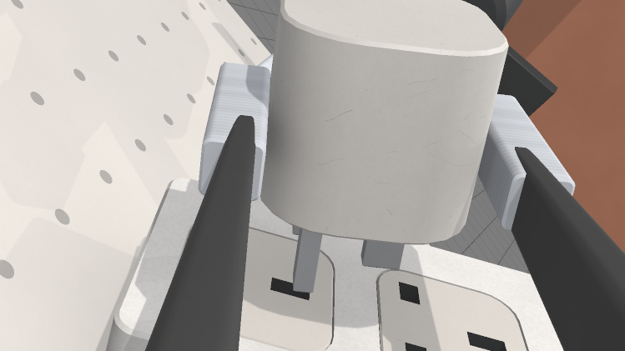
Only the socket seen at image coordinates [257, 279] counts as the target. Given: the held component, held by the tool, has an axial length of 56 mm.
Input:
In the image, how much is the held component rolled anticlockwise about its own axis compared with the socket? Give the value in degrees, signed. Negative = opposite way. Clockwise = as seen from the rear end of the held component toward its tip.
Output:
3
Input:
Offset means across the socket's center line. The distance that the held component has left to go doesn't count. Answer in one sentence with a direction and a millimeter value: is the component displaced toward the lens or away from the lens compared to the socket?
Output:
It is displaced 5.7 mm away from the lens.
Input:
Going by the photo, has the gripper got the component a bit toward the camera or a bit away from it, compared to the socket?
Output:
A bit away from the camera, 5.7 mm.
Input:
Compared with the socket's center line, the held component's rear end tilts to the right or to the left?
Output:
left
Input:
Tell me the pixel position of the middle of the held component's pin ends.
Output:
(345, 260)
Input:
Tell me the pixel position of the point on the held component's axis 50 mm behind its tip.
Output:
(384, 40)
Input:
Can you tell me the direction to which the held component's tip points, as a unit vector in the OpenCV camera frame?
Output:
[-0.12, 0.91, 0.39]
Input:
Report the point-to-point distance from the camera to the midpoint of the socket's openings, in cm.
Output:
18.0 cm
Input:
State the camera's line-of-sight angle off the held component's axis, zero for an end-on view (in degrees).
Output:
58°
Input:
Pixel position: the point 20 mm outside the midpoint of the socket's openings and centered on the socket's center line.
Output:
(282, 202)
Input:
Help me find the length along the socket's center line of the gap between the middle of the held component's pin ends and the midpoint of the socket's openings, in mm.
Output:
8.6 mm
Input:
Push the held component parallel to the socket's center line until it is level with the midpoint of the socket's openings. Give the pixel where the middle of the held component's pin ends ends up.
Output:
(333, 291)
